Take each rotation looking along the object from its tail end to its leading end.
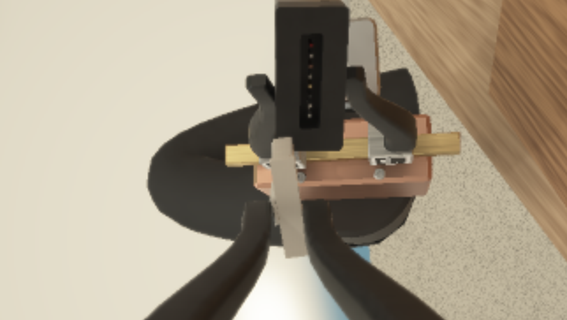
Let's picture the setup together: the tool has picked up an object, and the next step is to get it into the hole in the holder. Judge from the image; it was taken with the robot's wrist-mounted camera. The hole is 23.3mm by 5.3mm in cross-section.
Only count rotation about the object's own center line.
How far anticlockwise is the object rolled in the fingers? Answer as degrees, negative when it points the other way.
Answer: +7
